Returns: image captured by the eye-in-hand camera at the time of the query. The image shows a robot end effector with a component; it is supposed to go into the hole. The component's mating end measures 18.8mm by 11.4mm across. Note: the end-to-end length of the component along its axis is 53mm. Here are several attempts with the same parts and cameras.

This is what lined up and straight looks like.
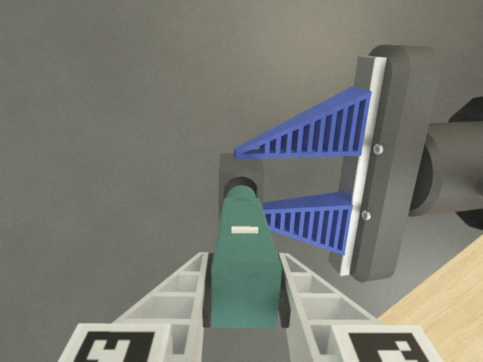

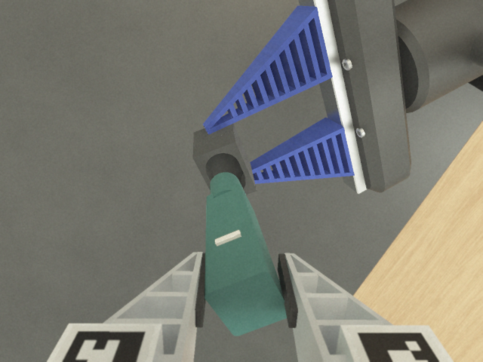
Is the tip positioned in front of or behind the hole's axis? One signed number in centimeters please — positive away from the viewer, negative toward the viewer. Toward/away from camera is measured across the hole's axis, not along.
+0.01
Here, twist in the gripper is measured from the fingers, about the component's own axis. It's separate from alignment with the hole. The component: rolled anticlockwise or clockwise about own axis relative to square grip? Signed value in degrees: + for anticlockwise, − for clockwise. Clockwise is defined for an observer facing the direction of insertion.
+24.1
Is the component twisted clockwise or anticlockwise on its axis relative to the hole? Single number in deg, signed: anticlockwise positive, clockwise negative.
+1.7
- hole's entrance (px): (226, 175)
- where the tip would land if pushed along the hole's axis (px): (226, 175)
